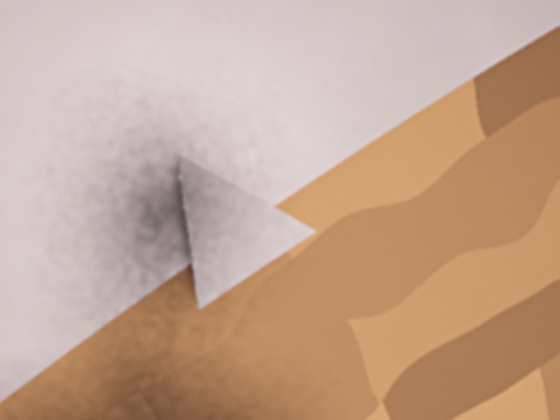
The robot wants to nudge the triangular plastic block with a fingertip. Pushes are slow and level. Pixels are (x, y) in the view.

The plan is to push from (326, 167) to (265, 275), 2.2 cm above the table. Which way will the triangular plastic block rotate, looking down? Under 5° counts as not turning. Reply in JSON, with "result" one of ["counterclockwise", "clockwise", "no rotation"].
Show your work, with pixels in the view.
In the view, it goes mostly down.
The center of mass is at (227, 227).
The push's line passes right of the center of mass.
Pushing down, right of the center of mass, turns it clockwise.
Answer: {"result": "clockwise"}
